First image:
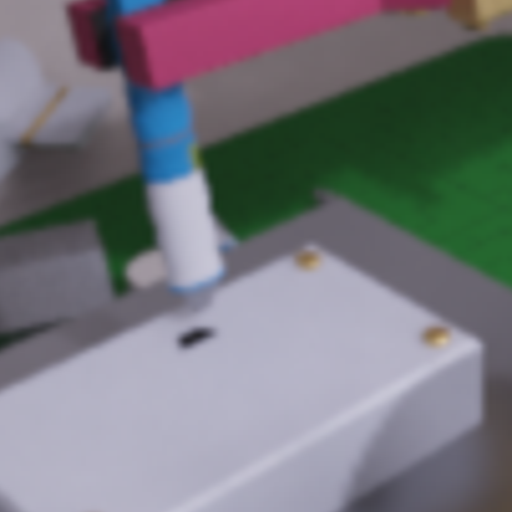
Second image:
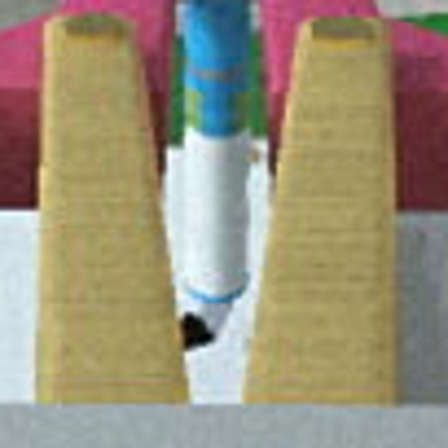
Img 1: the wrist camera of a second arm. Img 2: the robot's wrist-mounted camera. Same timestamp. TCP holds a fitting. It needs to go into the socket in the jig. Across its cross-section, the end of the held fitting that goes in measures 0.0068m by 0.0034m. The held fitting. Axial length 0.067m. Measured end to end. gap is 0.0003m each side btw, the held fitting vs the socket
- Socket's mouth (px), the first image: (194,336)
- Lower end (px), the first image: (201,308)
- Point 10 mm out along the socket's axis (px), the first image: (186,287)
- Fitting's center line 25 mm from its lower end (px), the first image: (172,174)
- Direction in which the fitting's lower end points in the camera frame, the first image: [0.06, 0.86, 0.52]
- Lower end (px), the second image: (216,325)
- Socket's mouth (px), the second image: (198,330)
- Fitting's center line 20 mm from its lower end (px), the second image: (217,161)
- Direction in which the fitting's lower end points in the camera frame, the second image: [0.00, 0.95, 0.32]
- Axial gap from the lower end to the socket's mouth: 0.003 m
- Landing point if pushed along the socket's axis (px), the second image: (219,348)
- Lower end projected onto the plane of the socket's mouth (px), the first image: (203,322)

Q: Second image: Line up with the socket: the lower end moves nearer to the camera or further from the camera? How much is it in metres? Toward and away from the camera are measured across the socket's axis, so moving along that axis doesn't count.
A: Further, 0.004 m

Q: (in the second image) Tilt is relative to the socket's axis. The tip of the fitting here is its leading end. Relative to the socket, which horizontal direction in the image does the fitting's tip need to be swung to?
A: Right

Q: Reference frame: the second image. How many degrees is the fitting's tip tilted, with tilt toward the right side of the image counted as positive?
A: -6°

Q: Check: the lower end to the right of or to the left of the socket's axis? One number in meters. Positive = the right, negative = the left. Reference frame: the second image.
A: 0.002

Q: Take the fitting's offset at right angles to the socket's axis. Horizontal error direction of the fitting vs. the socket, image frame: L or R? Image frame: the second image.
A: R

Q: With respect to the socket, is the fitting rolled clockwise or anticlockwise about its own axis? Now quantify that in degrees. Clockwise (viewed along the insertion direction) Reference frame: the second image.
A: Hard to tell from this view: probably between 19° clockwise and 10° anticlockwise. A closer look or another angle would help.

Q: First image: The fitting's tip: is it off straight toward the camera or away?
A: Toward, by 5°.
